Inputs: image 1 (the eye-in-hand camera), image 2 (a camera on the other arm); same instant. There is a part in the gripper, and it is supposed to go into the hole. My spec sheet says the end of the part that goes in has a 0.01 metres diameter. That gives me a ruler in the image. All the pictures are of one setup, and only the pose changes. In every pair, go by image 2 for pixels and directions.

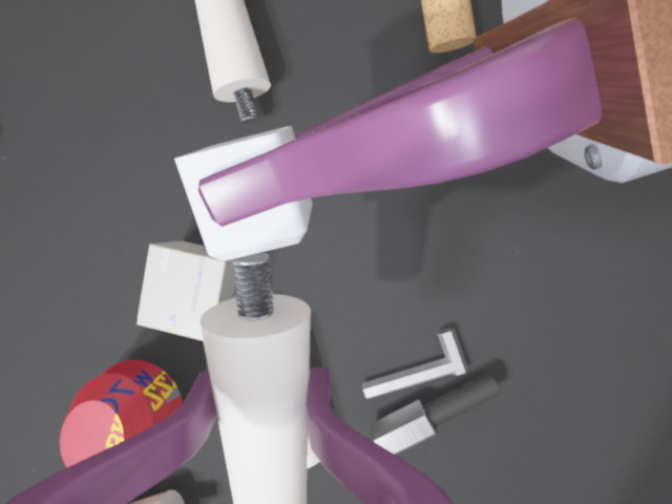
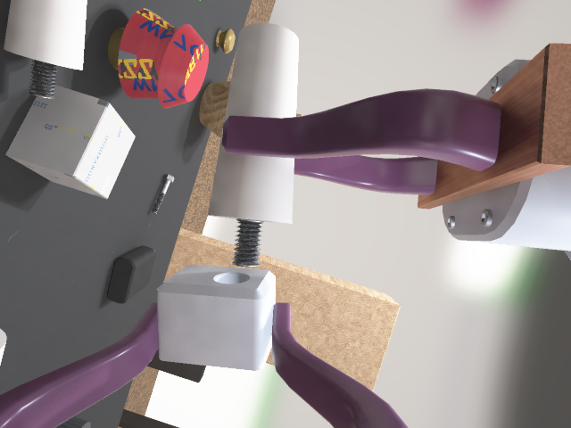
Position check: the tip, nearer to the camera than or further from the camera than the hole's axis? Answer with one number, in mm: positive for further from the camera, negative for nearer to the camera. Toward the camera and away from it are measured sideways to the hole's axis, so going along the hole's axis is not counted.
4.5
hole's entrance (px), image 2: (231, 277)
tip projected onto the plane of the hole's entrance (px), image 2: (245, 273)
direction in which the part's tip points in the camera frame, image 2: [-0.10, 0.99, -0.04]
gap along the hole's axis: 2.8 mm

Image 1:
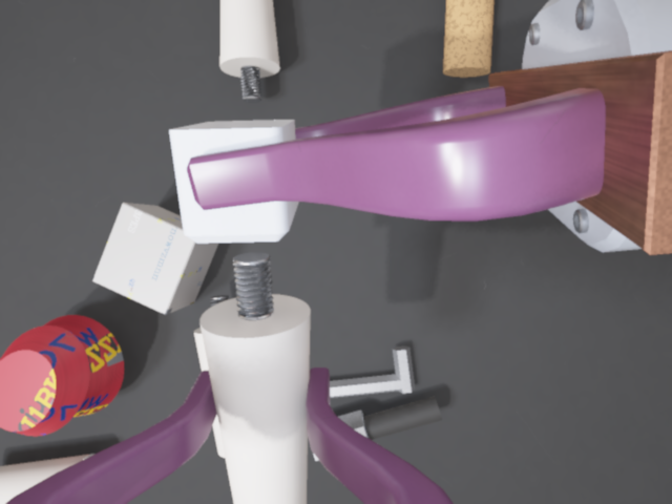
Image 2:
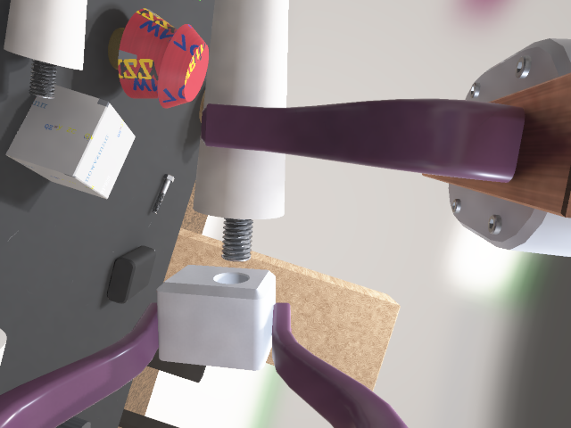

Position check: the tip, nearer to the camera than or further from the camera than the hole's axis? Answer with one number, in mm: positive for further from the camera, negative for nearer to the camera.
-0.3
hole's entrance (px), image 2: (231, 277)
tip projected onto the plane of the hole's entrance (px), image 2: (236, 278)
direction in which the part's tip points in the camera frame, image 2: [-0.08, 0.98, 0.17]
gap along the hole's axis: 7.1 mm

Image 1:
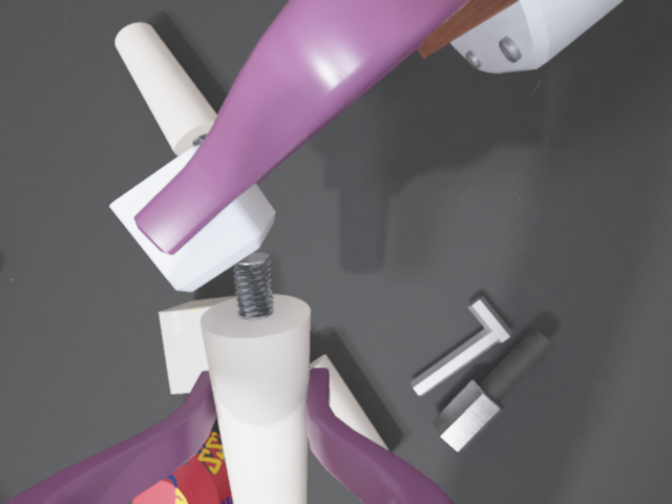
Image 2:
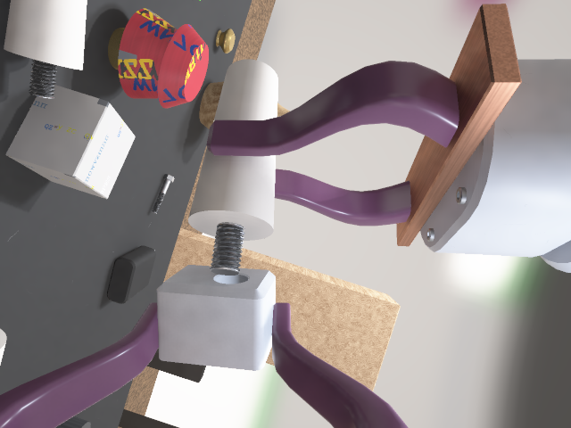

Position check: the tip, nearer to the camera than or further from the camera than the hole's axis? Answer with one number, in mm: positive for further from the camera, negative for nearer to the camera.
-1.7
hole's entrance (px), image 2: (231, 277)
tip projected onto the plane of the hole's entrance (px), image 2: (224, 279)
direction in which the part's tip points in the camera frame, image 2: [-0.08, 0.92, -0.38]
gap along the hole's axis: 2.5 mm
